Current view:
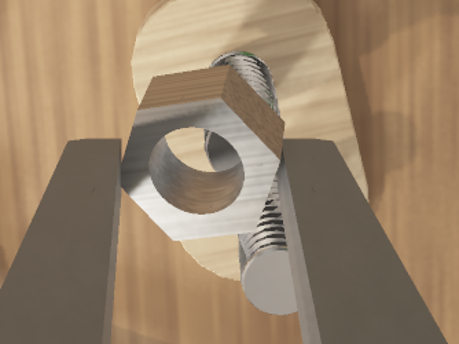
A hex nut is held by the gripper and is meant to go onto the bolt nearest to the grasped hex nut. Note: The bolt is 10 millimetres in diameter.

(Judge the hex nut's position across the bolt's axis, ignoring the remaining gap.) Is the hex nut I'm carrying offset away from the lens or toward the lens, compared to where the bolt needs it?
It's offset toward the lens.

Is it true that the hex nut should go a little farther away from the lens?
Yes

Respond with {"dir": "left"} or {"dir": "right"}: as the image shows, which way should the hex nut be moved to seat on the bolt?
{"dir": "right"}

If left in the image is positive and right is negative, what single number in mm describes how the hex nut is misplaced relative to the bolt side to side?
+4.3 mm

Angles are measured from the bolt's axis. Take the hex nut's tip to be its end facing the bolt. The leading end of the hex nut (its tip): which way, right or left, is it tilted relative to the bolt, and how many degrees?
Right, 9°

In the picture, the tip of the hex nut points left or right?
right
